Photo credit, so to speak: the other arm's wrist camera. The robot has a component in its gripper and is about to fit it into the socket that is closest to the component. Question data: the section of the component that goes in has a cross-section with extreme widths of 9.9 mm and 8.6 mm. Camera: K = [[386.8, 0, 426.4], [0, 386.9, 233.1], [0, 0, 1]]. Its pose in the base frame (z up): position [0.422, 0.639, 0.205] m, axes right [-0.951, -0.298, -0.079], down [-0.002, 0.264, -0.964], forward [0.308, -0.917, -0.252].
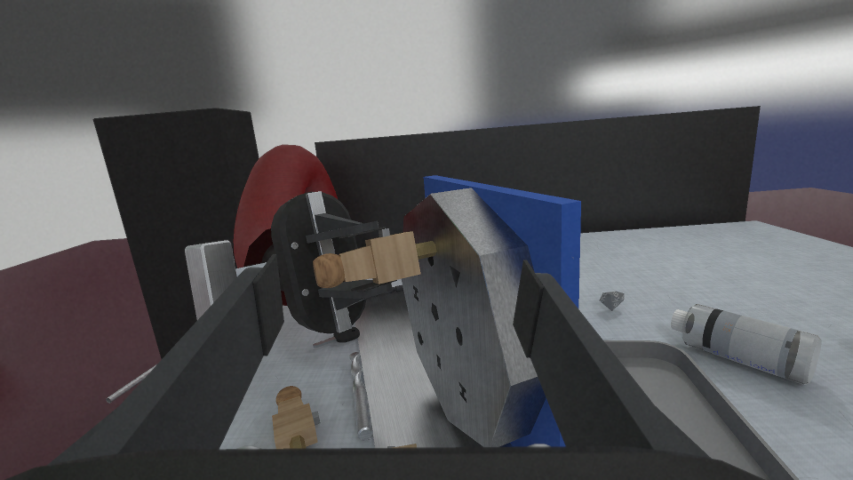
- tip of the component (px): (433, 248)
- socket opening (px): (430, 258)
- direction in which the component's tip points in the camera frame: [0.91, -0.18, 0.37]
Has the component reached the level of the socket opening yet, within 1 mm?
yes
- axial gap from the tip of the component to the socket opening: 0.3 mm
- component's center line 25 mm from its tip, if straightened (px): (396, 255)
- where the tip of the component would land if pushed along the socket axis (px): (434, 248)
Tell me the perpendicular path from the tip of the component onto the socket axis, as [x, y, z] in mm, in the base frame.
[5.3, -6.5, -9.3]
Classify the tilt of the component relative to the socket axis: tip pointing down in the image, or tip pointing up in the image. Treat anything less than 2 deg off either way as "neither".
neither
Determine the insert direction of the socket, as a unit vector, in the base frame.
[-0.77, -0.64, 0.00]
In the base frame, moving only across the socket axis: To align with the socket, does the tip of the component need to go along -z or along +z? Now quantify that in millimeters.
9.3 mm -z
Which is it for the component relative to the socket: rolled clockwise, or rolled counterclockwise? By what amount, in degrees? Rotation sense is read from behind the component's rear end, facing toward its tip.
Can't tell exactly from this view: somewhere between 1 deg counterclockwise and 31 deg counterclockwise. I'd look again from closer, or from another side.
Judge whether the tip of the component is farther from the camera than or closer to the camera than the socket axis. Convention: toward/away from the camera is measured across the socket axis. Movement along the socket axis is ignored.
closer
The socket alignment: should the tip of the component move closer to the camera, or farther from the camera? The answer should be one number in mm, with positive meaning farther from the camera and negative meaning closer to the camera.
10.9
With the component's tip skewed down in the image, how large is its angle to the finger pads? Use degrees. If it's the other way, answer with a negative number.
2
